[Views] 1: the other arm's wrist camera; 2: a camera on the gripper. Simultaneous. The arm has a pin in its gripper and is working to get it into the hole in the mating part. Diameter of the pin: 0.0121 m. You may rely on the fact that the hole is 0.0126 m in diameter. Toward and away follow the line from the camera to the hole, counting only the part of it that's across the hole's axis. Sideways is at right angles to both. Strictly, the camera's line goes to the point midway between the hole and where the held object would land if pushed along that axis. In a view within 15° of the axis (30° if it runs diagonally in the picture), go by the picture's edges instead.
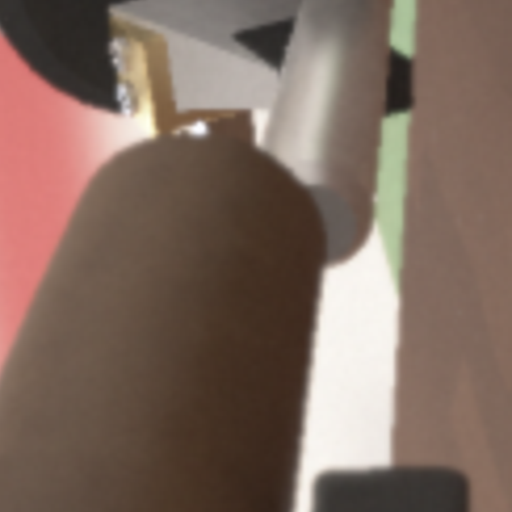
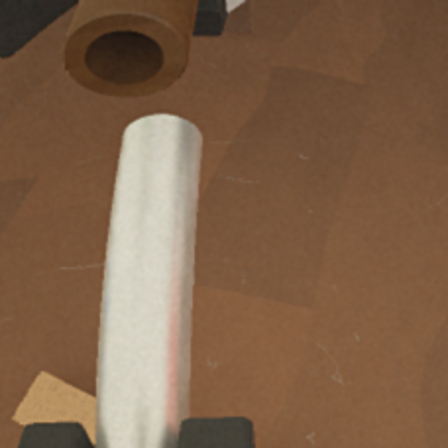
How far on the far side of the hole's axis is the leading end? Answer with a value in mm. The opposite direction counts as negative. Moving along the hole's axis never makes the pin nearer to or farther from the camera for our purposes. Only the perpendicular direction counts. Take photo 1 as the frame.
+4.0

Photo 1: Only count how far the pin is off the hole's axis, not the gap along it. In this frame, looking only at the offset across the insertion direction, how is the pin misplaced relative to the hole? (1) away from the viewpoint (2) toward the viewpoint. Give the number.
1

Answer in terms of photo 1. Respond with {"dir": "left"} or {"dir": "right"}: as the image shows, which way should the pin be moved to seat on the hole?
{"dir": "left"}

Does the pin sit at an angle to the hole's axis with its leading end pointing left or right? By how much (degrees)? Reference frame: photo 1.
0°

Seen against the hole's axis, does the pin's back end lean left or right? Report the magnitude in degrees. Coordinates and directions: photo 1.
0°
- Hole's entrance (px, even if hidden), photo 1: (199, 242)
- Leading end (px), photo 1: (306, 226)
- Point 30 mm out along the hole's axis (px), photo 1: (249, 84)
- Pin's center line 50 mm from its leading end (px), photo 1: (343, 27)
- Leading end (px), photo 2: (163, 132)
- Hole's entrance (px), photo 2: (124, 58)
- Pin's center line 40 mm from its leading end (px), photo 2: (143, 381)
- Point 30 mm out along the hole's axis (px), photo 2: (93, 210)
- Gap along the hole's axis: 11.9 mm
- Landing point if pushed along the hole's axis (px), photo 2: (171, 81)
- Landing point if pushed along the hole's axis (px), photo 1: (293, 303)

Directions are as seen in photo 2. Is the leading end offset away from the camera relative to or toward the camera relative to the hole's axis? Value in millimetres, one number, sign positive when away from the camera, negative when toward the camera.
+4.3

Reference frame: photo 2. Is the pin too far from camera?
Yes
